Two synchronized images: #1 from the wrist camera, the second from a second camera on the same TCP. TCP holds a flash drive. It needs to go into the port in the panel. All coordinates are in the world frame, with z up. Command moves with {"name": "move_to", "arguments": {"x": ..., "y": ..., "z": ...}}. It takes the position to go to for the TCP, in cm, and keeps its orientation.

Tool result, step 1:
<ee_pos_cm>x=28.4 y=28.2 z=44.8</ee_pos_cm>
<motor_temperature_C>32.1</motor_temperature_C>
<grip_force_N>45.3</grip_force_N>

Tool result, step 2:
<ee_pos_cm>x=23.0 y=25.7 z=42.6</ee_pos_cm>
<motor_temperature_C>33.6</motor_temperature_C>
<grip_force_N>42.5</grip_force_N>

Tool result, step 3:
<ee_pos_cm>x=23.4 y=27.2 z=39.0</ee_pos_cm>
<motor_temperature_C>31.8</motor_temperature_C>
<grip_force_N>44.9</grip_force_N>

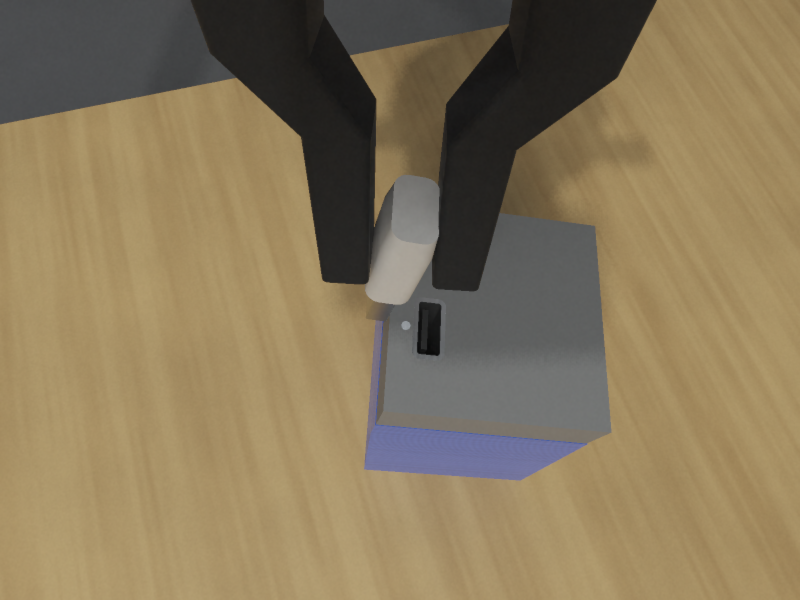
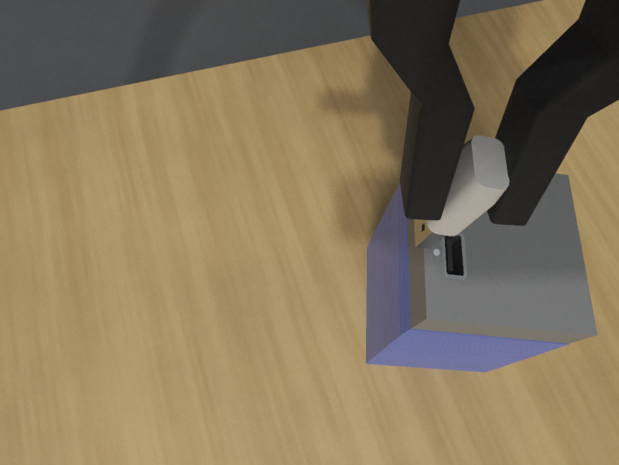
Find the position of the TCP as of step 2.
x=23.0 y=25.7 z=42.6
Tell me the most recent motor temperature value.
31.8 C
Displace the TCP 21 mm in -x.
{"name": "move_to", "arguments": {"x": 21.3, "y": 27.2, "z": 39.0}}
